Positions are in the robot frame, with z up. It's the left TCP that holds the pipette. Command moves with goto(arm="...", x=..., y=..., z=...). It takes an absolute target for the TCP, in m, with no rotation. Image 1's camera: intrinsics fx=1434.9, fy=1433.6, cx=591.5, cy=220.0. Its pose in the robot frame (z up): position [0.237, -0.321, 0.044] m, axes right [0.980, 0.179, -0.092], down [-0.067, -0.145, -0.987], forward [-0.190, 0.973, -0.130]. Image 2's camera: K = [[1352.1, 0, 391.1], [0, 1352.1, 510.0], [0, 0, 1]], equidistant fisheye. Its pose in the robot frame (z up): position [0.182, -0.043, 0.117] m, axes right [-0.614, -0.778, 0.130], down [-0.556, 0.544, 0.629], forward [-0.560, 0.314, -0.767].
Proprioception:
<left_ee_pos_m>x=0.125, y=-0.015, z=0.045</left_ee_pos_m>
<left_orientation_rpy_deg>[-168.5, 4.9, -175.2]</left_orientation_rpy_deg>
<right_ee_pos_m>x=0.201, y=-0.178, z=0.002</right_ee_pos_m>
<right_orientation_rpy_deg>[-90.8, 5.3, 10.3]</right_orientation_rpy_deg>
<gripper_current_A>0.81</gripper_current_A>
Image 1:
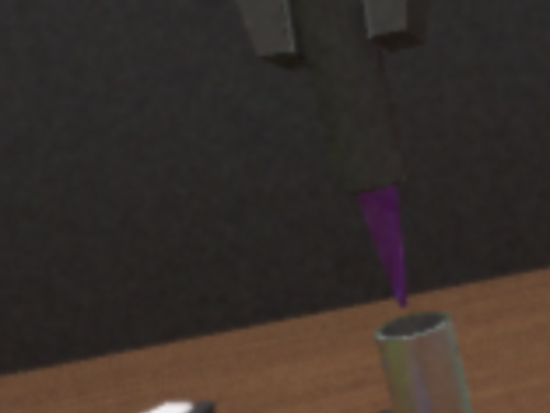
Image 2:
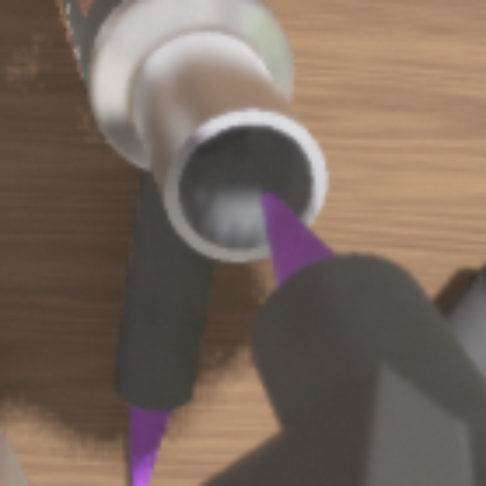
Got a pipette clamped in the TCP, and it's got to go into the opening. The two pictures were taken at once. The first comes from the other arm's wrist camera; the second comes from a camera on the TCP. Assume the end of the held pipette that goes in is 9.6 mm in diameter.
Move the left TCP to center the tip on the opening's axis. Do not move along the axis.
goto(arm="left", x=0.126, y=-0.014, z=0.045)
